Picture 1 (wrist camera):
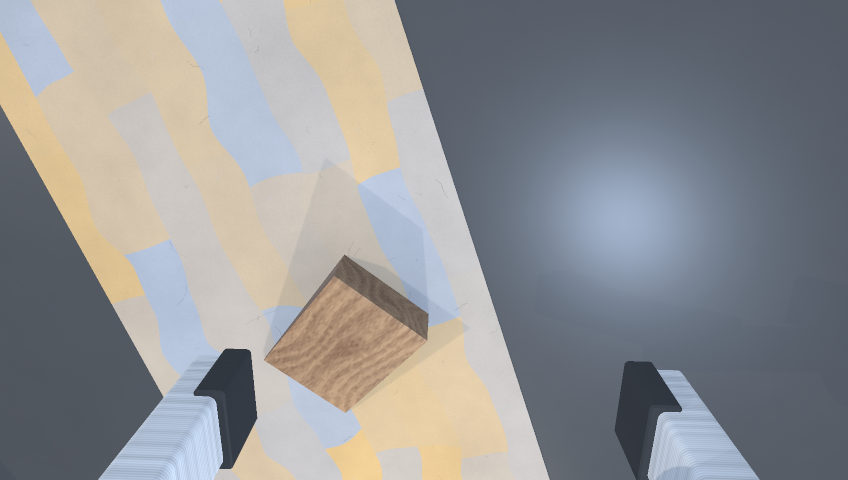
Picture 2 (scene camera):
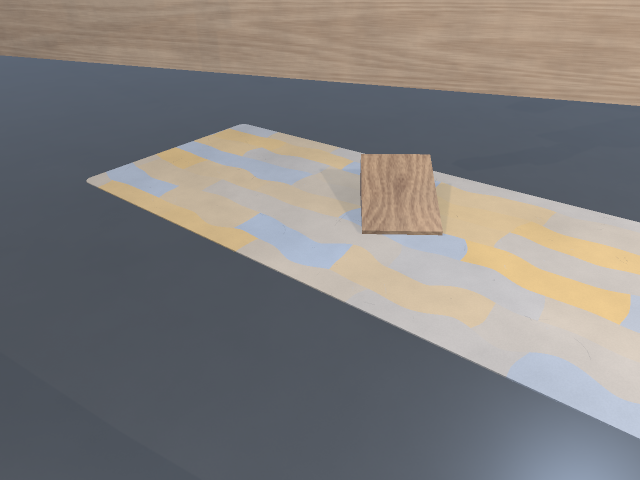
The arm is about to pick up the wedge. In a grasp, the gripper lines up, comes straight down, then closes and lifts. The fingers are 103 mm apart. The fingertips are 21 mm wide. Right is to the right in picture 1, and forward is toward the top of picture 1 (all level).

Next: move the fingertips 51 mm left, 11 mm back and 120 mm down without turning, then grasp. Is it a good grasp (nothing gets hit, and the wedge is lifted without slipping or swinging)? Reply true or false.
false
